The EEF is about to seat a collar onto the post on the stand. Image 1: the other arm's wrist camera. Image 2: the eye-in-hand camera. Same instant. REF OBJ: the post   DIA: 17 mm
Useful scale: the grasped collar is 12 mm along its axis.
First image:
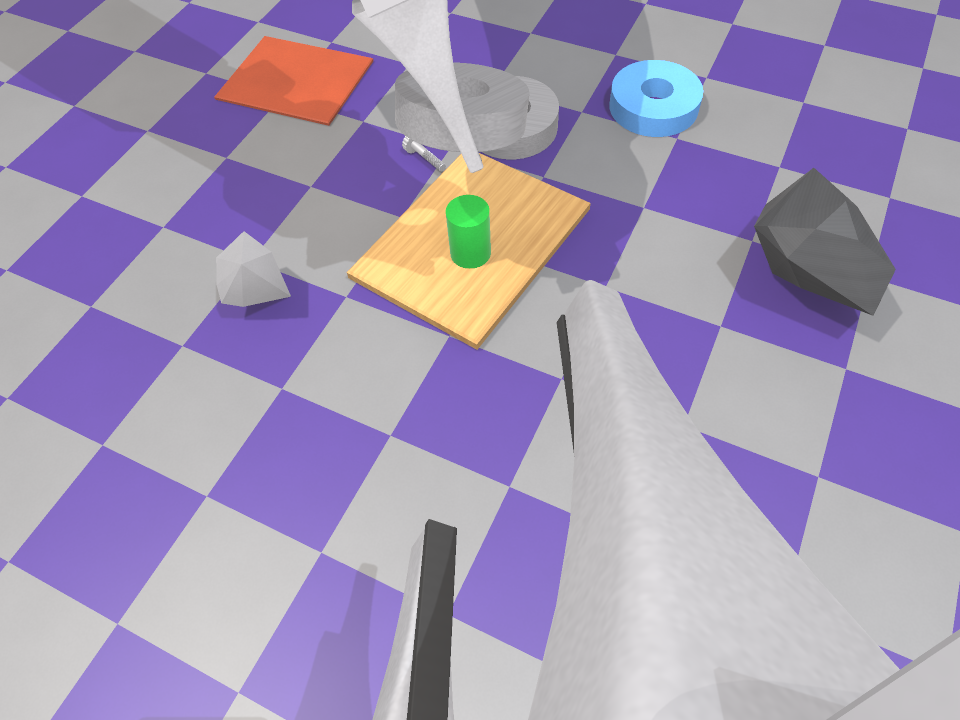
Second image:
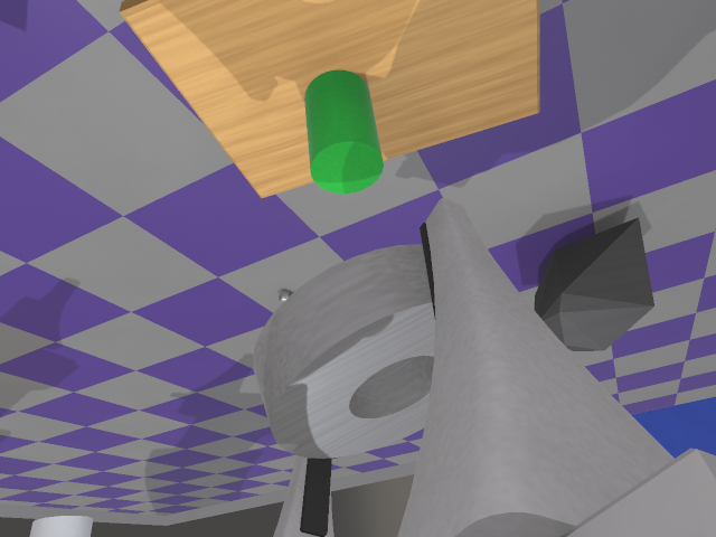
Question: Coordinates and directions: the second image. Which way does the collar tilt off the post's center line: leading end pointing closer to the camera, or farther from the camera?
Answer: farther

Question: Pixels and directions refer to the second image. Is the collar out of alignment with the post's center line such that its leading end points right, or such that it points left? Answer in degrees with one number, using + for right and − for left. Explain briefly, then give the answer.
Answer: Leading end at (369, 332)
10 mm back along its center line: (391, 376)
If it were straight, that would be at (376, 384)
The difference has a component of 15.8 px right
At about 5.75 px/mm, that's 15.8 / 5.75 = 2.7 mm
Its rear end leans asin(2.7 / 10) = 16° that way, so its leading end points left
Answer: -16

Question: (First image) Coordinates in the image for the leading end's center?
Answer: (460, 123)

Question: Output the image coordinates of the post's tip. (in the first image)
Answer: (467, 210)

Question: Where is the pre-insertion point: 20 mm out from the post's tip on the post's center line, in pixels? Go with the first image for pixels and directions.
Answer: (464, 172)

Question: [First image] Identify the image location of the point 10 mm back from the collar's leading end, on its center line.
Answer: (462, 94)

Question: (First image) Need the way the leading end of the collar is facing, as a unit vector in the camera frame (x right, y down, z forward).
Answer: [-0.07, 0.75, 0.66]

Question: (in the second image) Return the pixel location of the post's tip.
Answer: (347, 169)

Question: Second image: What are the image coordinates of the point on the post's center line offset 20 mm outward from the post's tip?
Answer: (356, 238)

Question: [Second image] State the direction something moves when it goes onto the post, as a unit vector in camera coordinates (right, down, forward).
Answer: [-0.11, -0.84, 0.54]

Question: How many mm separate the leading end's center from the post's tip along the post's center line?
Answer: 41.8 mm

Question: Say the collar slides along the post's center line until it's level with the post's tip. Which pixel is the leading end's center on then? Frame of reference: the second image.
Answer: (347, 168)

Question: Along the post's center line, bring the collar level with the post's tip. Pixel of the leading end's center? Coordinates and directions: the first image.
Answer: (467, 210)
